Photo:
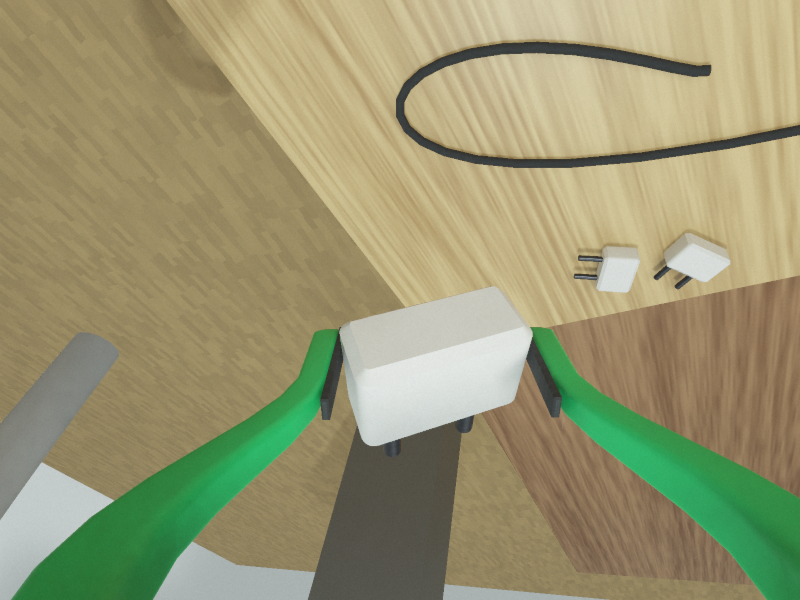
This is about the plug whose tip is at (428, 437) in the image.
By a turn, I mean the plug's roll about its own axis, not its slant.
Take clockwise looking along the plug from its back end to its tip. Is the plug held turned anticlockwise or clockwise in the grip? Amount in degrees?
19° anticlockwise
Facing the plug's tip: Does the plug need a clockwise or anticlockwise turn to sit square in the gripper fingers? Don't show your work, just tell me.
Anticlockwise
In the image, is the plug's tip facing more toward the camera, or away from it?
Away
